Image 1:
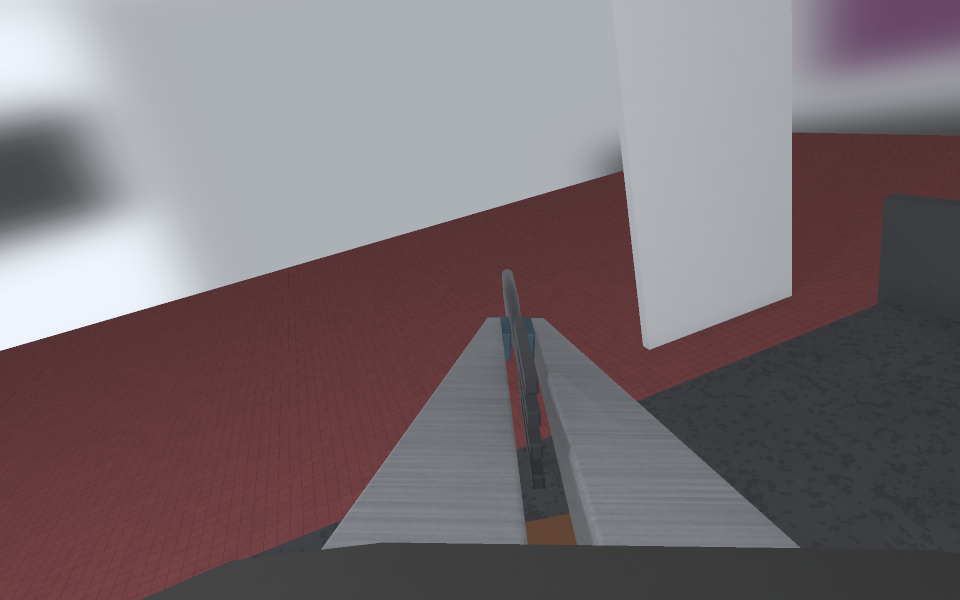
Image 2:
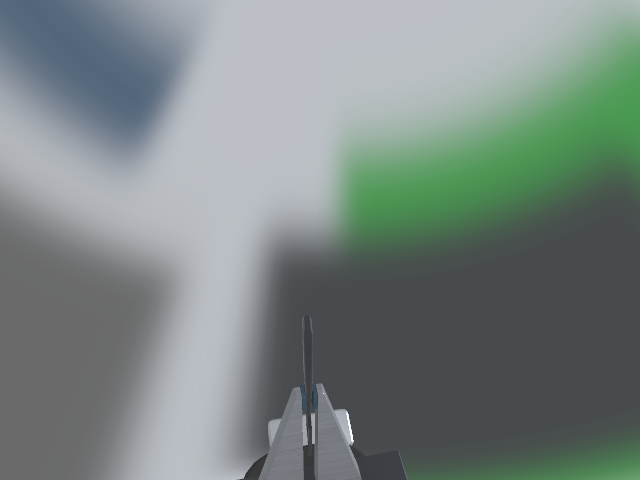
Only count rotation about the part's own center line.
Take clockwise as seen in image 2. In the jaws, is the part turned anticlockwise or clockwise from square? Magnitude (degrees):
5 deg clockwise
